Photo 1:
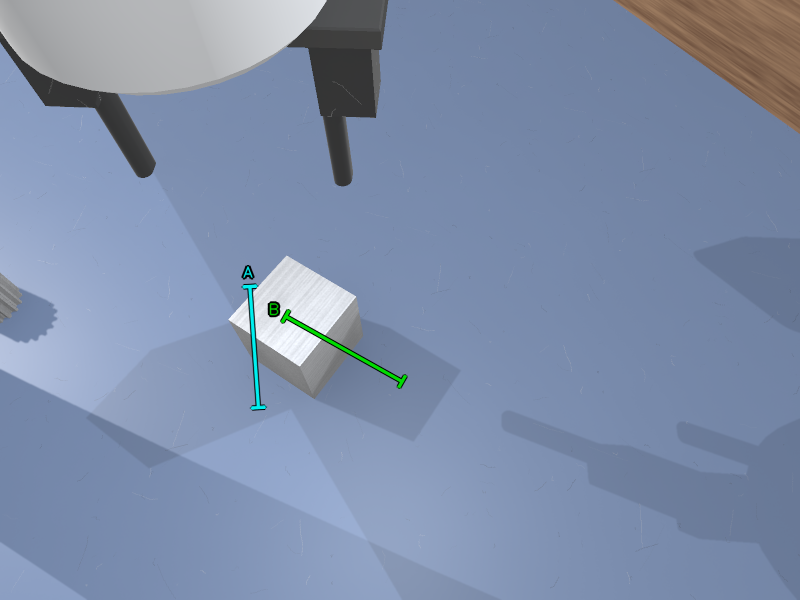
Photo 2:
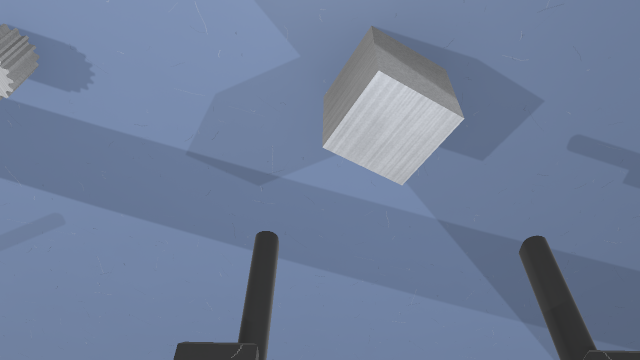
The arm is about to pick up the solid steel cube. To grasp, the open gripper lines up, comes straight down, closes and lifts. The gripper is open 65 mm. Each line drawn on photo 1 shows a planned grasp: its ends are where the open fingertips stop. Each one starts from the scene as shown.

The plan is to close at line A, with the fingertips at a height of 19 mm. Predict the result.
It slips out as the fingers close.

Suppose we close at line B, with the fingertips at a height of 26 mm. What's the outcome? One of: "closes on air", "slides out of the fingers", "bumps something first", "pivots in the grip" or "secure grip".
bumps something first

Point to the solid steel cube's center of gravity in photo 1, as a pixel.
(300, 328)
